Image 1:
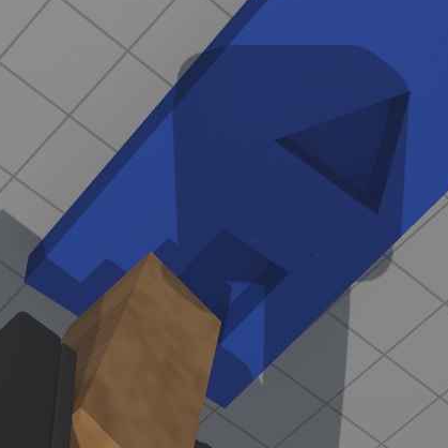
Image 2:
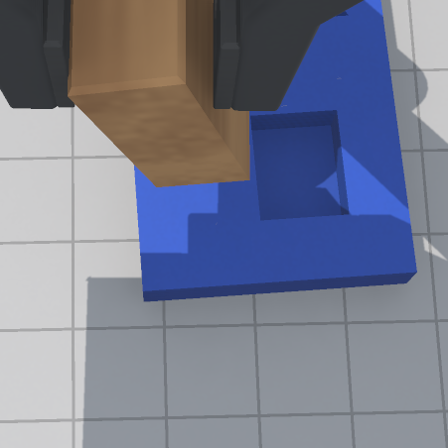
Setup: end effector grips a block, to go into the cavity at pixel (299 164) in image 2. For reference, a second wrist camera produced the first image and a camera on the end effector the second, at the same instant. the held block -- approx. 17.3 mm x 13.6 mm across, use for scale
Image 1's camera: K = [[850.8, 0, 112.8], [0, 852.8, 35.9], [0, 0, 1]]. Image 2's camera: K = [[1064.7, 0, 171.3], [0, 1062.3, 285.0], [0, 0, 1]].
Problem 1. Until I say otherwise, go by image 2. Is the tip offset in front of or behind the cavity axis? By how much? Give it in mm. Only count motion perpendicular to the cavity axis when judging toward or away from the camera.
5.6 mm in front
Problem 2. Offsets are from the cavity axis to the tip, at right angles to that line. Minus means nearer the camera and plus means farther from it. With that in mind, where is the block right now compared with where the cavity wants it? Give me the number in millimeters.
-5.6 mm
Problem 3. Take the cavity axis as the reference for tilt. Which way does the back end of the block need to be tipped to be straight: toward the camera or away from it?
The back end needs to be tipped away from the camera.
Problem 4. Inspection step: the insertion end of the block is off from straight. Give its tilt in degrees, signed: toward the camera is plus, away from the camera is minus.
-5.6°
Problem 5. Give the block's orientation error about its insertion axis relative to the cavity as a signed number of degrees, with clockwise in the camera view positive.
4.6°
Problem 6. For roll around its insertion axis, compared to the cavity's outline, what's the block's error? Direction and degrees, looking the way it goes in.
Clockwise 4.6°
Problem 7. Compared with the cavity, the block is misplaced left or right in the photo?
Left
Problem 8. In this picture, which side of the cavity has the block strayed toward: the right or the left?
It has strayed toward the left.
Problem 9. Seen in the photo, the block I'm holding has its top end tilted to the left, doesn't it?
Yes
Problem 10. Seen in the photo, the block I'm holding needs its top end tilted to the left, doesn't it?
No
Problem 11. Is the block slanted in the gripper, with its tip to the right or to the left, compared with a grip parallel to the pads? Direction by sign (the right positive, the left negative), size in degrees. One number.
15.8
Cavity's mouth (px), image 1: [221, 287]
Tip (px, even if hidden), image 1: [144, 321]
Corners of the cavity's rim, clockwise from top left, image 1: [223, 227], [289, 273], [220, 344], [154, 301]
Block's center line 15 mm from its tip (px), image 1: [120, 382]
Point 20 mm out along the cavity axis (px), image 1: [236, 373]
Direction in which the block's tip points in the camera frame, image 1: [0.23, -0.18, 0.95]
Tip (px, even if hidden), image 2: [203, 127]
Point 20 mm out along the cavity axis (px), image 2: [316, 116]
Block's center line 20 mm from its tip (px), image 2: [166, 73]
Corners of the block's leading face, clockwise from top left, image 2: [163, 79], [244, 71], [245, 177], [162, 183]
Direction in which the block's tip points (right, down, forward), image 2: [0.26, 0.20, 0.94]
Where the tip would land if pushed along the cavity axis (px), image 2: [199, 175]
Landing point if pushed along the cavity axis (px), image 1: [141, 239]
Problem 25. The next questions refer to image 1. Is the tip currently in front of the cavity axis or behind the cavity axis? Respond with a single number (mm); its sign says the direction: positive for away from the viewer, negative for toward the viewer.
-10.9
